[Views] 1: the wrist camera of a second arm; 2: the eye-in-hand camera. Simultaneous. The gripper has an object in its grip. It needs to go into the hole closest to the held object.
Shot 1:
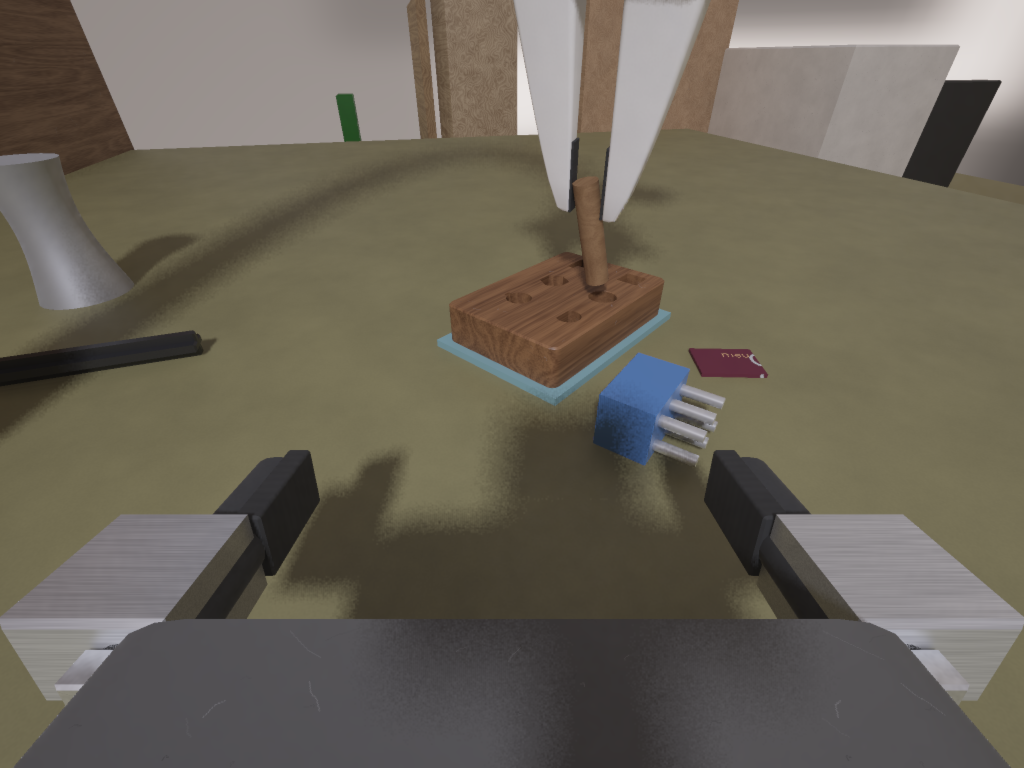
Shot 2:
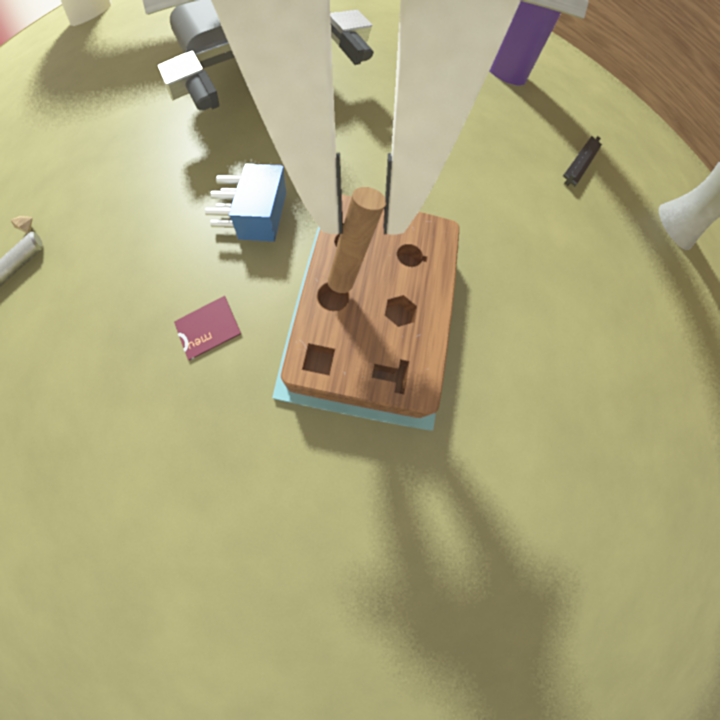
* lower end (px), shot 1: [597, 280]
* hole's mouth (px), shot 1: [602, 296]
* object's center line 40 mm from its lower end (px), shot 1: [588, 203]
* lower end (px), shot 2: [340, 282]
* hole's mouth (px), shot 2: [333, 296]
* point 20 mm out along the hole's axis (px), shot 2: [334, 276]
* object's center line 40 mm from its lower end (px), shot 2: [362, 218]
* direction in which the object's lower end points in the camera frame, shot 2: [-0.23, 0.40, 0.88]
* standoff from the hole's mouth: 9.6 mm
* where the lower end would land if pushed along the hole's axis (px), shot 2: [339, 290]
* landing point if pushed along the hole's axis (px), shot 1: [595, 297]
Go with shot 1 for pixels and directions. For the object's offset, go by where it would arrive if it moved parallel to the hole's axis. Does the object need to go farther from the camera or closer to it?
Farther from the camera, by 1.6 mm.
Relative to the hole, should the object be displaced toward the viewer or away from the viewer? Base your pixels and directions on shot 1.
Away from the viewer
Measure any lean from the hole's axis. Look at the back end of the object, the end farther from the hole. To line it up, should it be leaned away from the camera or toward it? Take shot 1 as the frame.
Away
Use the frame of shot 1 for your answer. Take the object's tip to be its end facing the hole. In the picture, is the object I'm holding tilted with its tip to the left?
No
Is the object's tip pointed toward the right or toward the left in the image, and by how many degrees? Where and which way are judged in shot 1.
Toward the right, 11°
